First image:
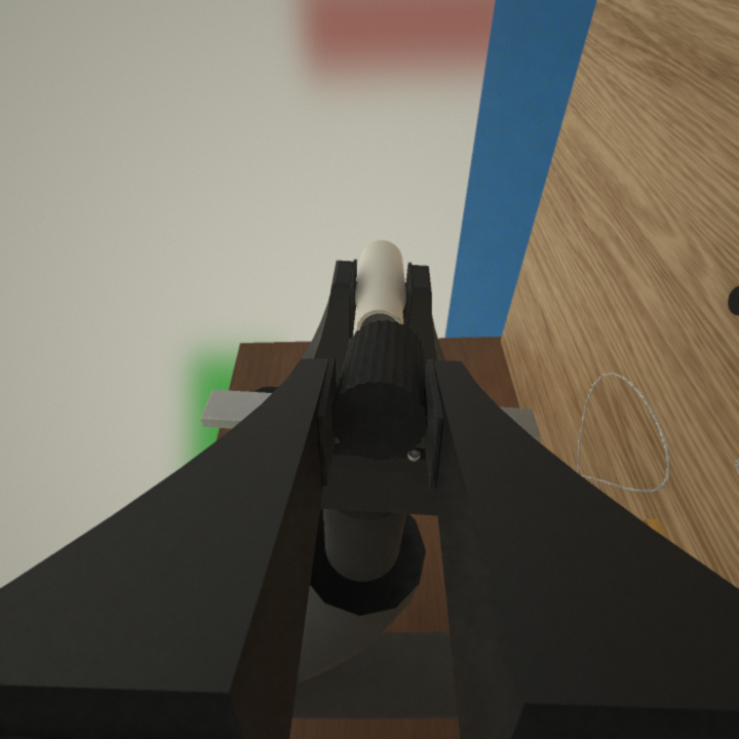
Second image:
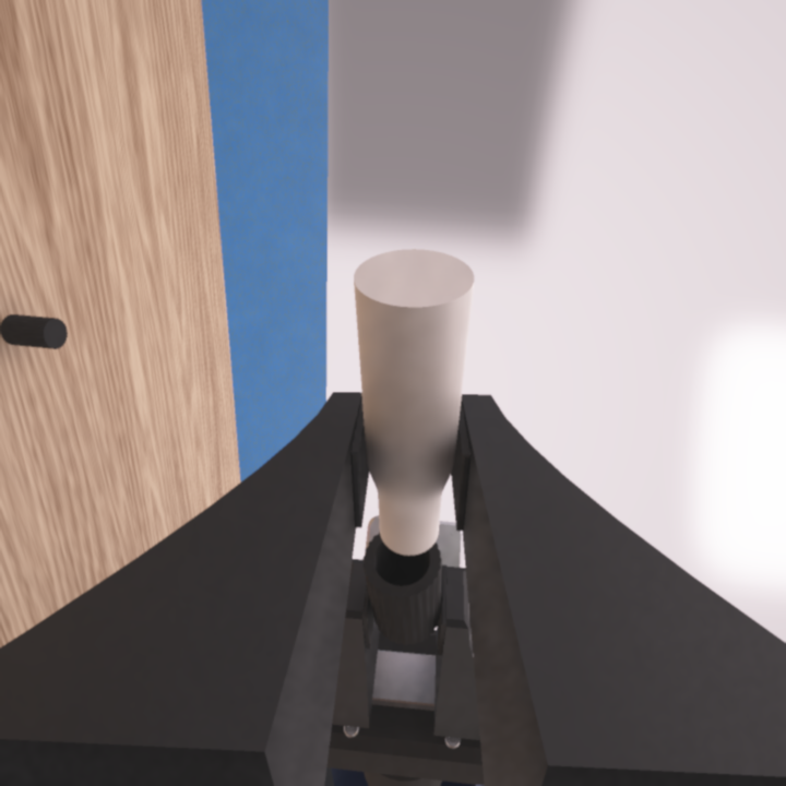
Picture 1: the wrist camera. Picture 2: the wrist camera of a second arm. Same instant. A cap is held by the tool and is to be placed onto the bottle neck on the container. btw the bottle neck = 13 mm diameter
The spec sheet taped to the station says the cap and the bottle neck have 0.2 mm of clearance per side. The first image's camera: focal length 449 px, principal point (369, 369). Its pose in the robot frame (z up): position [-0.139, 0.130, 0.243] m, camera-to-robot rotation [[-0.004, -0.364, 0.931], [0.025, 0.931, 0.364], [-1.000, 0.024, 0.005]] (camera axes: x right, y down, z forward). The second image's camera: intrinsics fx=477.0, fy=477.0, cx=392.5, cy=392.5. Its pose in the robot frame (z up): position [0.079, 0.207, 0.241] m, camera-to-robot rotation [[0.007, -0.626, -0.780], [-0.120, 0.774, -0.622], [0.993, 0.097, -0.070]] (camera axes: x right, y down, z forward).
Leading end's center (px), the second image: (402, 558)
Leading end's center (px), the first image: (385, 355)
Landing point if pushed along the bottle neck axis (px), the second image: (402, 528)

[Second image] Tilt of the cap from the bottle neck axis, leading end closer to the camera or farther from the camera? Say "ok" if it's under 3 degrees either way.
ok
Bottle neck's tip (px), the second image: (409, 529)
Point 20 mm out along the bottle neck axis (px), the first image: (378, 369)
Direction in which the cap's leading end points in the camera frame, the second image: [-0.06, -0.74, -0.66]
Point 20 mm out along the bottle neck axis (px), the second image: (408, 573)

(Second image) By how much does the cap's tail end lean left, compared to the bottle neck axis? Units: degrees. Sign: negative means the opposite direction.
-3

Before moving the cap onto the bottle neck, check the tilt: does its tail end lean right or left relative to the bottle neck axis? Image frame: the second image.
Right

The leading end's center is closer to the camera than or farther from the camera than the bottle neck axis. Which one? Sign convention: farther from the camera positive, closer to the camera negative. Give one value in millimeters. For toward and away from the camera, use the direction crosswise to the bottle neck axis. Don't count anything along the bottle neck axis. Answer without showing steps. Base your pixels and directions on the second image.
0.0
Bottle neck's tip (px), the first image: (379, 331)
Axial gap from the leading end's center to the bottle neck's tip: 12.8 mm
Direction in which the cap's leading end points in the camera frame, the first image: [0.08, -0.50, 0.86]
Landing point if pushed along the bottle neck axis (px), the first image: (385, 332)
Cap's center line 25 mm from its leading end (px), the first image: (379, 415)

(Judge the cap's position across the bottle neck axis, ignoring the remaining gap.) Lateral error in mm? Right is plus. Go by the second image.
-1.5 mm

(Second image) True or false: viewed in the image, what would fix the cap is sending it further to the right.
True
